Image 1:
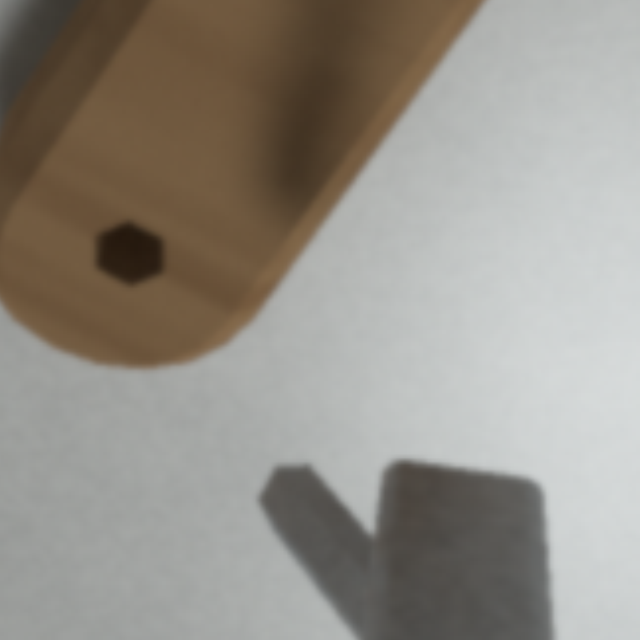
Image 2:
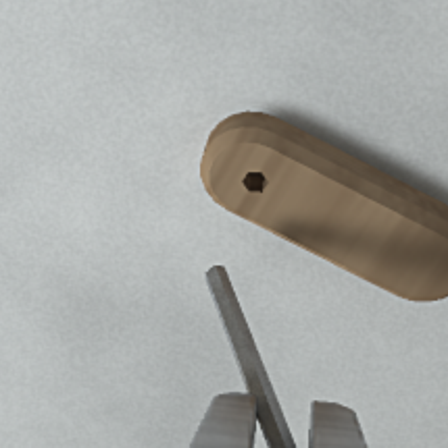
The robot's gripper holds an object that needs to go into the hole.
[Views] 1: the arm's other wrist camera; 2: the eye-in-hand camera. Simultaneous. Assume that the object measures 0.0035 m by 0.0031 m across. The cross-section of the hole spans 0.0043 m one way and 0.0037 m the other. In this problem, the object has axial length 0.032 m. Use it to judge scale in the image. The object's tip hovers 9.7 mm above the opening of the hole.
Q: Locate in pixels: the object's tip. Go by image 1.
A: (290, 496)
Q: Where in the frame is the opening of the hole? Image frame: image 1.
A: (129, 253)
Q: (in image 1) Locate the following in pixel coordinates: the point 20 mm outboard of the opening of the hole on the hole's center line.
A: (65, 554)
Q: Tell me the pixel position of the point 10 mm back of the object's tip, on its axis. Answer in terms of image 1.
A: (348, 567)
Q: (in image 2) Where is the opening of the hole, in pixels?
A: (255, 182)
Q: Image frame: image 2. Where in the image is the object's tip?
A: (214, 271)
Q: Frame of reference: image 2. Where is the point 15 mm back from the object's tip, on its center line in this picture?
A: (250, 364)
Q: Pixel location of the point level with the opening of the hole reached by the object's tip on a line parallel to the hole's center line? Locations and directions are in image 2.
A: (222, 231)
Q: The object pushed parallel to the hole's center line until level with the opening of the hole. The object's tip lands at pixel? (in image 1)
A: (306, 355)
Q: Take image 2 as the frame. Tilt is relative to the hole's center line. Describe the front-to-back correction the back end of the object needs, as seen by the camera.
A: Leaning toward the camera
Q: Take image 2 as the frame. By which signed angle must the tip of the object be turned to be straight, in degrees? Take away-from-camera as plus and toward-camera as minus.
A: +17°
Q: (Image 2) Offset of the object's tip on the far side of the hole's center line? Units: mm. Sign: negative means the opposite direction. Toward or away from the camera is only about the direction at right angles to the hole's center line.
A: +10.5
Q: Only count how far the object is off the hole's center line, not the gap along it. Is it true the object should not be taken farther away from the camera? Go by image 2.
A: Yes
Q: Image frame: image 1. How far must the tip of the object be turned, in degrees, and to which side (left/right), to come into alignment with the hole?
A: 16 degrees, right
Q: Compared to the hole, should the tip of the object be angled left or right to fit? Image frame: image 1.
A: Right.
